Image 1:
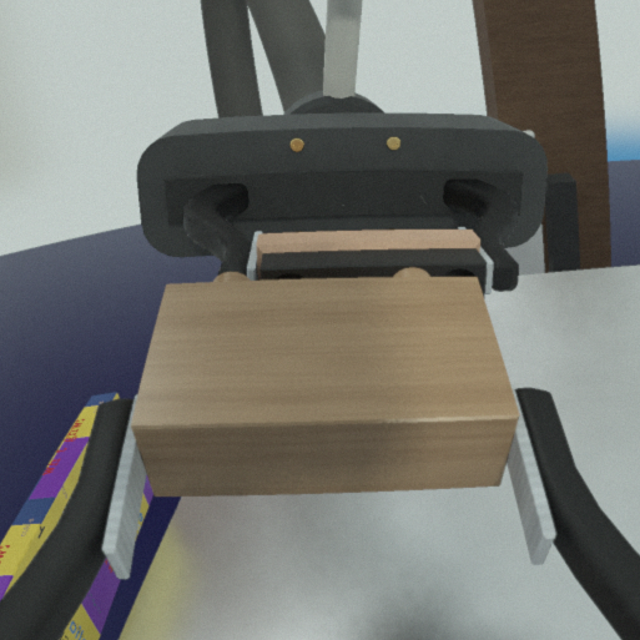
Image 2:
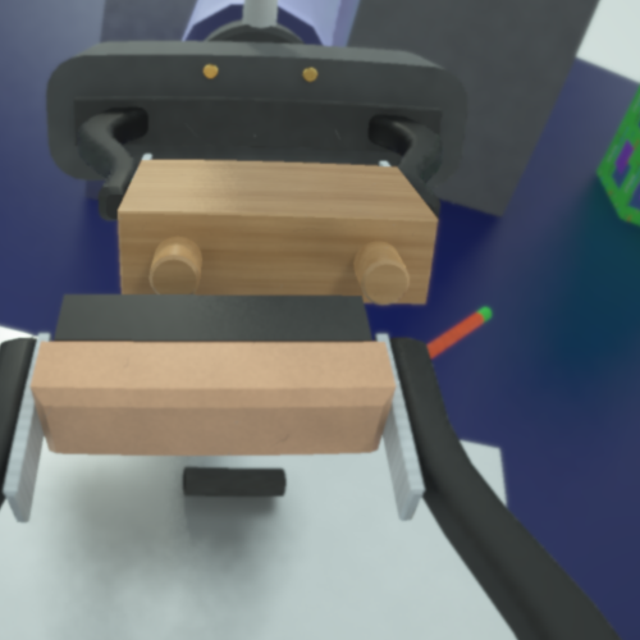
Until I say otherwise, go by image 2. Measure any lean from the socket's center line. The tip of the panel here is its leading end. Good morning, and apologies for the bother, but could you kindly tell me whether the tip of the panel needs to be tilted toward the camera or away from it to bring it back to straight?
Away
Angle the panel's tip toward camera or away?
away
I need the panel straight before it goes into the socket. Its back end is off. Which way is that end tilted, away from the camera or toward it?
Away from the camera.
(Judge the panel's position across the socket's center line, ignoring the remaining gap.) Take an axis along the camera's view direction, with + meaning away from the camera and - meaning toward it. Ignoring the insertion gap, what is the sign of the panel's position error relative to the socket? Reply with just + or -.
-
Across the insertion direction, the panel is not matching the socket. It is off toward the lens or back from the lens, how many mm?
Toward the lens, 3.2 mm.
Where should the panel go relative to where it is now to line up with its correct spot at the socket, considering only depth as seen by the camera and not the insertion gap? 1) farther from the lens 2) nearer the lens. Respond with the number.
1
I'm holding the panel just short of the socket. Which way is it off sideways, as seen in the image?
Right.
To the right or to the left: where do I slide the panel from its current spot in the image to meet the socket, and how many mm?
To the left, 12.1 mm
